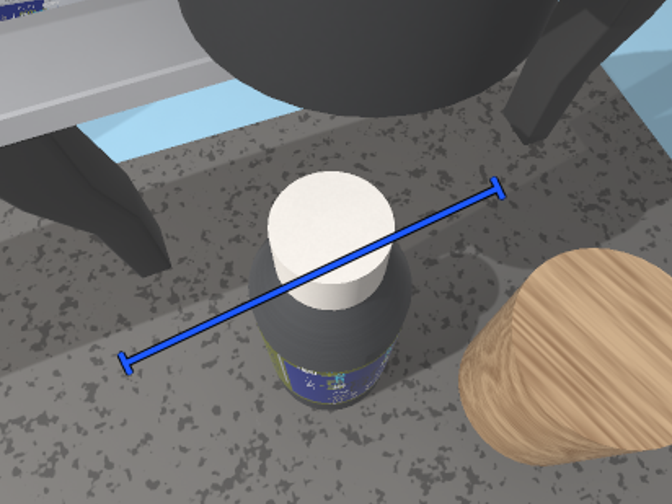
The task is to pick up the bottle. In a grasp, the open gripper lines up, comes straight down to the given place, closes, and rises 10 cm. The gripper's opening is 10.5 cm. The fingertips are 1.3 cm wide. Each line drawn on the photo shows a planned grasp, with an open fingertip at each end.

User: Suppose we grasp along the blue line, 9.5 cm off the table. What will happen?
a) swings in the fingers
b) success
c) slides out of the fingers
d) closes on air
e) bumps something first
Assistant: b
